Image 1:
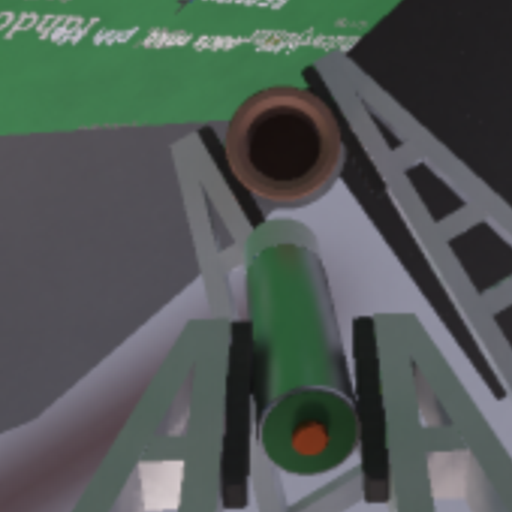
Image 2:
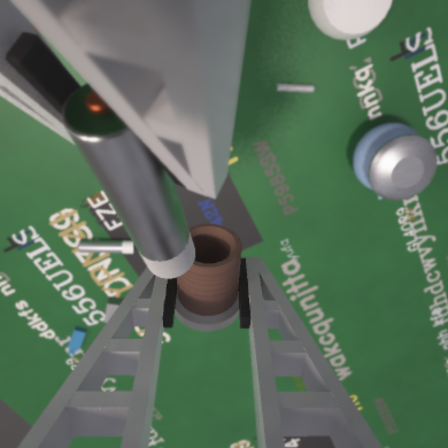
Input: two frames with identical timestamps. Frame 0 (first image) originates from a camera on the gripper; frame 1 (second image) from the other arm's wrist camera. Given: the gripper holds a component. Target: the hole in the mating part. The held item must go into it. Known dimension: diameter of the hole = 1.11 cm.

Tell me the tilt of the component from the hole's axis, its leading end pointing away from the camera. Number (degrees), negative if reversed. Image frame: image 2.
20.5
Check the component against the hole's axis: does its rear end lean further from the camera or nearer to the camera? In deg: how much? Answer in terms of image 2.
20.5° nearer
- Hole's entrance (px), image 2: x=208, y=244
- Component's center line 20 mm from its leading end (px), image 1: x=292, y=320
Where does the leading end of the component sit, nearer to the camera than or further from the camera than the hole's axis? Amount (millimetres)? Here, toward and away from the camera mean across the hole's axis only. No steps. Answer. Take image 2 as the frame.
12.8 mm nearer
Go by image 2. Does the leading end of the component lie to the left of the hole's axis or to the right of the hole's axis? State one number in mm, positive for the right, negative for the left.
-8.7
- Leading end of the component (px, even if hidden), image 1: x=281, y=252
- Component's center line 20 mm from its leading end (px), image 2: x=149, y=207
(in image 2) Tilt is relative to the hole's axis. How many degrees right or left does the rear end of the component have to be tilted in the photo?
7.9° right.
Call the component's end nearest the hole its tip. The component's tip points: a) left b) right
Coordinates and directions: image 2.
b
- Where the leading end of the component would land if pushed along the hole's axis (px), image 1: x=282, y=249
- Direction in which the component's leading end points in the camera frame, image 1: [-0.13, -0.34, 0.93]
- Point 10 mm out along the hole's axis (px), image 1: x=282, y=138
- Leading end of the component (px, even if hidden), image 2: x=171, y=255
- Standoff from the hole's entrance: 8.9 mm
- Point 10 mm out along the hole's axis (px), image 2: x=209, y=212
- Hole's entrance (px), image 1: x=283, y=142
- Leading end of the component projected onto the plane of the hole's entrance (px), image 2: x=172, y=284
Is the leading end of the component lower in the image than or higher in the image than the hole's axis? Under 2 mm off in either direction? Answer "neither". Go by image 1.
Lower
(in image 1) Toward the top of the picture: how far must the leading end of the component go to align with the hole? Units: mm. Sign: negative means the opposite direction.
15.4
